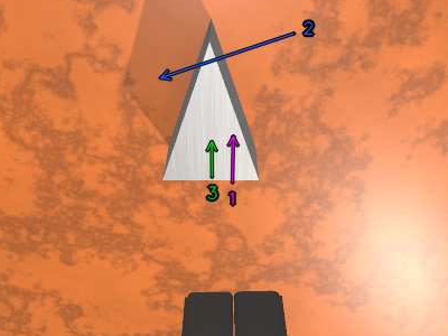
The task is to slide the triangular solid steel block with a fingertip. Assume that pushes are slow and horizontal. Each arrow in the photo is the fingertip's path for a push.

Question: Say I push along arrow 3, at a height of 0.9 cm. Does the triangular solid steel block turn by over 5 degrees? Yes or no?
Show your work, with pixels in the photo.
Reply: The push goes from (212, 177) to (211, 141).
In the photo, it goes mostly up.
The center of mass is at (211, 122). Projected to the push's height, it's at (211, 113).
The push's line passes through the center of mass.
Pushing up, through the center of mass, slides it with almost no turn.
Answer: No
